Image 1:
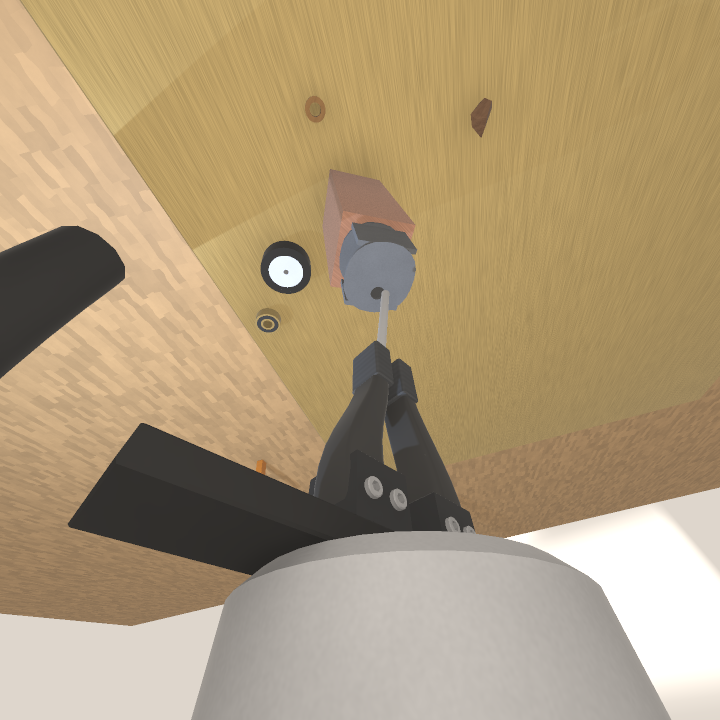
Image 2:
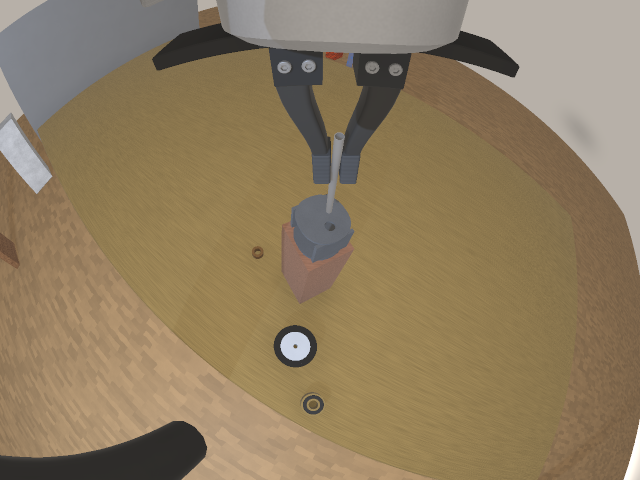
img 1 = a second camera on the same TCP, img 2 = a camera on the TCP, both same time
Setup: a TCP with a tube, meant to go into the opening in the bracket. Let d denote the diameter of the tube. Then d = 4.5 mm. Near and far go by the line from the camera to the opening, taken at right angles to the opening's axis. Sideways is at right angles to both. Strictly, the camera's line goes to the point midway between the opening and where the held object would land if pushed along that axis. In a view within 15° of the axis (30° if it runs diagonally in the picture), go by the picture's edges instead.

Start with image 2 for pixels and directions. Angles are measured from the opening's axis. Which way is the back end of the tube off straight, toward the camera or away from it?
Toward the camera, by 14°.

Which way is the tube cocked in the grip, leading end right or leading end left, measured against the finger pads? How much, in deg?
Left, 2 deg

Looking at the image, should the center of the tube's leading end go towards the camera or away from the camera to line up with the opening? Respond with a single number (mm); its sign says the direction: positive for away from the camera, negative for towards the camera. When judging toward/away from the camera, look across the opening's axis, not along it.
-5

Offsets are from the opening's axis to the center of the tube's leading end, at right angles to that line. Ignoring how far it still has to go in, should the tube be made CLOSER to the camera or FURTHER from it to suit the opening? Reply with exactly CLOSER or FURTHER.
CLOSER

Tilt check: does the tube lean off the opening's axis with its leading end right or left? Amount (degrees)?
Right, 3 deg

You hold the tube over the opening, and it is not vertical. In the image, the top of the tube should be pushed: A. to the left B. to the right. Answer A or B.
B
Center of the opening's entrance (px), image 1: (377, 293)
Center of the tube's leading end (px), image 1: (385, 293)
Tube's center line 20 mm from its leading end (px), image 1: (383, 315)
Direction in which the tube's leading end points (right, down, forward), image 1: [0.10, -0.74, 0.67]
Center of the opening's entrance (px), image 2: (330, 226)
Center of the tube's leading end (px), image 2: (328, 210)
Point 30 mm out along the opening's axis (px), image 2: (337, 203)
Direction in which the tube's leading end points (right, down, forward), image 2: [-0.04, 0.25, 0.97]
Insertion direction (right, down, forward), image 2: [-0.16, 0.46, 0.88]
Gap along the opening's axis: 12 mm
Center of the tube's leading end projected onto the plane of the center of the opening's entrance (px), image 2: (326, 218)
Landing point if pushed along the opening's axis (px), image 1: (381, 283)

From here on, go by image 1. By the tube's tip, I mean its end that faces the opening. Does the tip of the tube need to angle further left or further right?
Further left
